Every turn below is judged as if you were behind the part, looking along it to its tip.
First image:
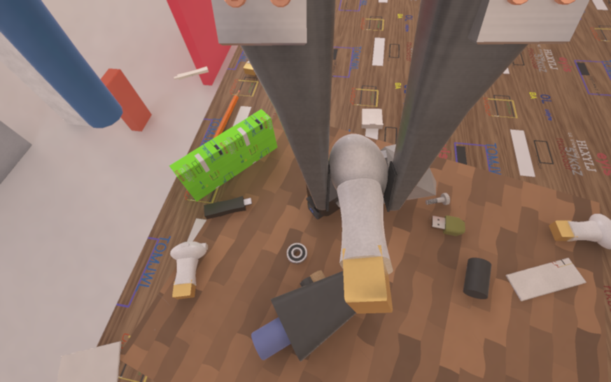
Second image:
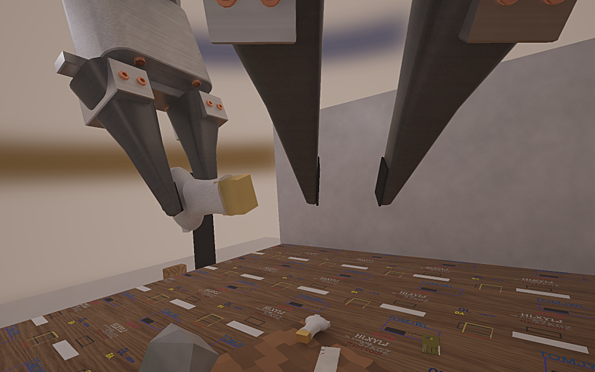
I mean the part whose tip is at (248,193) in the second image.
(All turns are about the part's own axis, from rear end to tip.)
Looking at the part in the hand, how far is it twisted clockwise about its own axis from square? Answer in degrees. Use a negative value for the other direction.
17
